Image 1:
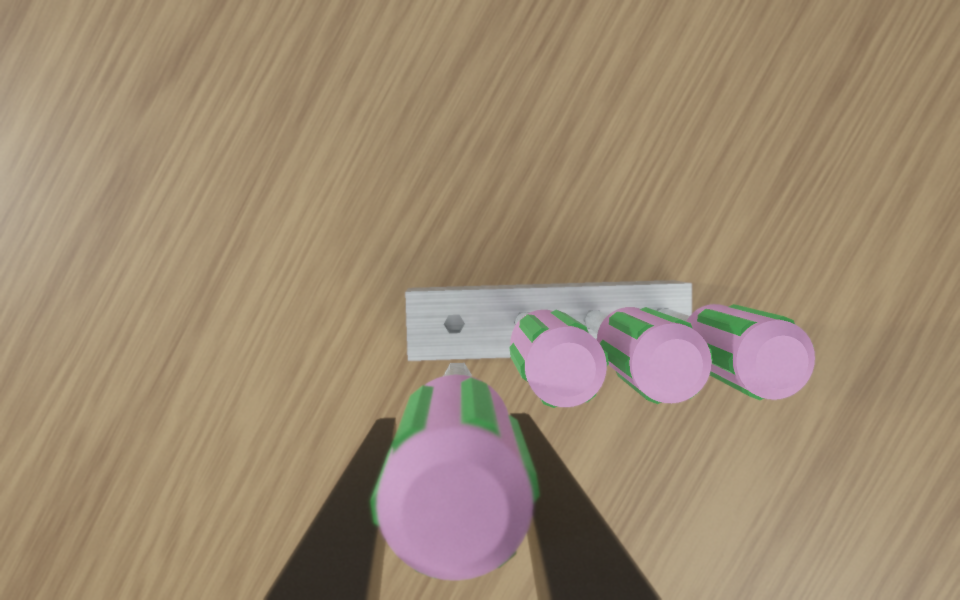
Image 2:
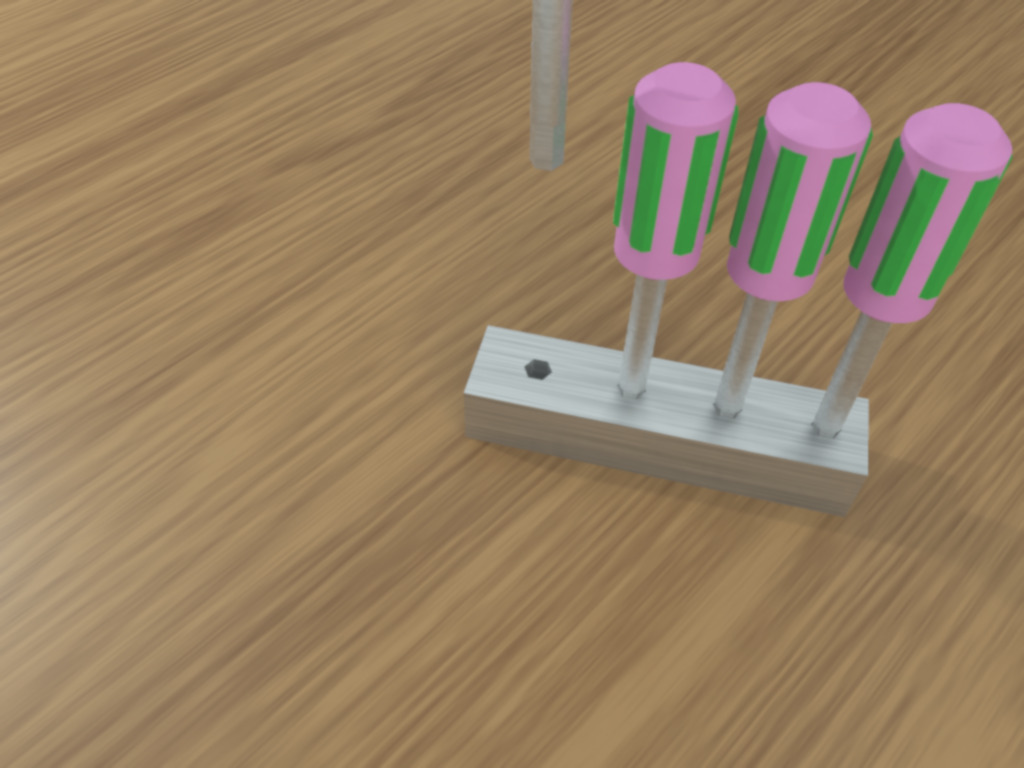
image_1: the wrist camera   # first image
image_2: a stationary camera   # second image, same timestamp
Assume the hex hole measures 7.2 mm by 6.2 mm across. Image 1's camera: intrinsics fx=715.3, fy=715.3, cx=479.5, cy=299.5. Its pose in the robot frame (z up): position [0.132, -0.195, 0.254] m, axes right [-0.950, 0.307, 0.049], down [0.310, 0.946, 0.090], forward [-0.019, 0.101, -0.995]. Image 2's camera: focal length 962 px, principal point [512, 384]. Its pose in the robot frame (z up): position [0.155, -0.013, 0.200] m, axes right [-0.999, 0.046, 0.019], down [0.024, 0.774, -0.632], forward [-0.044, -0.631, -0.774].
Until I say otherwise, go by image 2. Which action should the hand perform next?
Move the held driver 0.1 cm right and 0.4 cm farther from the camera. Then push it straight in.

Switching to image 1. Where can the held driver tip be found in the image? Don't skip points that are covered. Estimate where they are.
[457, 374]

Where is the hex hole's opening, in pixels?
[454, 324]

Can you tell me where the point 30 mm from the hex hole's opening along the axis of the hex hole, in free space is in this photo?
[455, 336]

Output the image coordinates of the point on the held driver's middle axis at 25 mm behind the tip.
[457, 394]

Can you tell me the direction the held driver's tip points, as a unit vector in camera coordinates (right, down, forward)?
[-0.03, -0.06, 1.00]

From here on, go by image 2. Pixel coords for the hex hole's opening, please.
[538, 369]

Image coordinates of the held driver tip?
[546, 162]

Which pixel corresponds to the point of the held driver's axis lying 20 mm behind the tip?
[550, 67]

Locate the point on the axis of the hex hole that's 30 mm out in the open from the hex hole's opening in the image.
[543, 282]

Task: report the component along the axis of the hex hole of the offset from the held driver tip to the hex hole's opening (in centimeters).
6.6

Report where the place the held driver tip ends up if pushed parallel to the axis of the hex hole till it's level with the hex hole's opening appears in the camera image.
[533, 381]

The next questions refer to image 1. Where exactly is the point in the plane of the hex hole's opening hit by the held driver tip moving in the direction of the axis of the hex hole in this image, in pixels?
[454, 336]
